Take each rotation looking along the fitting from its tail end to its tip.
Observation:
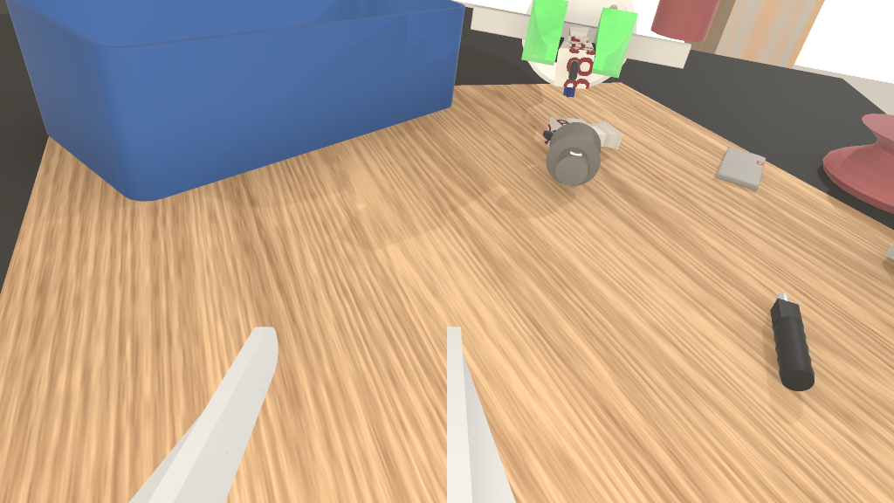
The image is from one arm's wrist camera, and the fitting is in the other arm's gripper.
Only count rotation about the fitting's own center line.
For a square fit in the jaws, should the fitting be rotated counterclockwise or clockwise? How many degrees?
counterclockwise, 5.0 degrees
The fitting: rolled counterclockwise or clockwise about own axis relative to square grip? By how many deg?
clockwise, 5.0 degrees
